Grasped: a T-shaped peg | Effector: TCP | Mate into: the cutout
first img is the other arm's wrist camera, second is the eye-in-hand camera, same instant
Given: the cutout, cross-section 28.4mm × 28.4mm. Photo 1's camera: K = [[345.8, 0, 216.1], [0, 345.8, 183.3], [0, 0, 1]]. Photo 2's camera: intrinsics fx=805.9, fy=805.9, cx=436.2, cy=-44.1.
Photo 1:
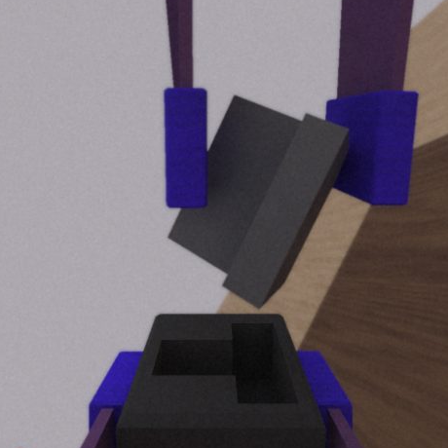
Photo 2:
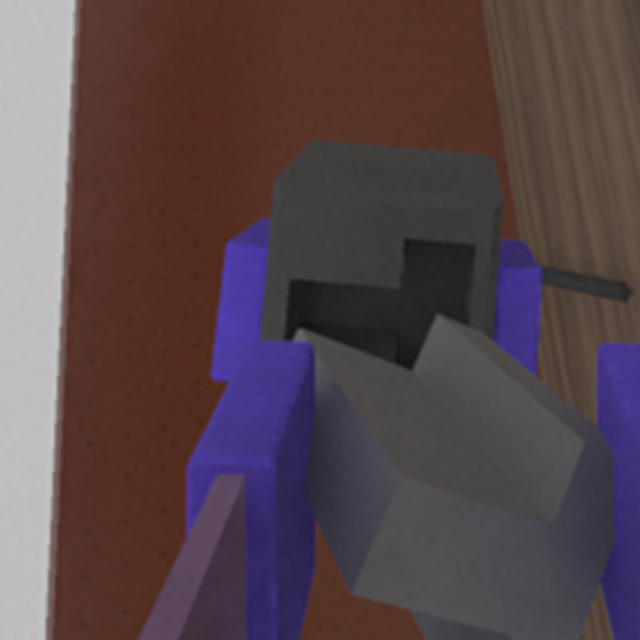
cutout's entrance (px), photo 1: (220, 356)
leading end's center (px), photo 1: (222, 263)
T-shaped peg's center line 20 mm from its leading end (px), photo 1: (262, 180)
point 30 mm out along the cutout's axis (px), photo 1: (220, 225)
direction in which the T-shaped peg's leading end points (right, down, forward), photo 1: [-0.43, 0.90, 0.07]
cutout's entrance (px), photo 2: (376, 329)
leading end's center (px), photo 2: (365, 396)
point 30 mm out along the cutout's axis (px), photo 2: (353, 435)
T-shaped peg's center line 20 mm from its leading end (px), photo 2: (429, 482)
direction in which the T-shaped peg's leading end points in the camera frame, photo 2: [-0.41, 0.04, 0.91]
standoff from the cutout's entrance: 21 mm
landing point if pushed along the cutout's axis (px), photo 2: (380, 328)
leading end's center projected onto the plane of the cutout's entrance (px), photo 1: (222, 355)

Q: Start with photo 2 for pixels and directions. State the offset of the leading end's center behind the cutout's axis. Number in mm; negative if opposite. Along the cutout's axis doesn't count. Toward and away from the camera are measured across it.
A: 0

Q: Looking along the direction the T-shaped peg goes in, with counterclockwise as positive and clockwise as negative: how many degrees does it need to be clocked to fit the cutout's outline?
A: 23°

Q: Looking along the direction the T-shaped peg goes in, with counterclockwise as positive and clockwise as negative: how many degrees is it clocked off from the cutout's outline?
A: -23°

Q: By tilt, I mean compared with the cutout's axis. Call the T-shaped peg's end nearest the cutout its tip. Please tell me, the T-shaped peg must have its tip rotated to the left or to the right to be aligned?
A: To the right.
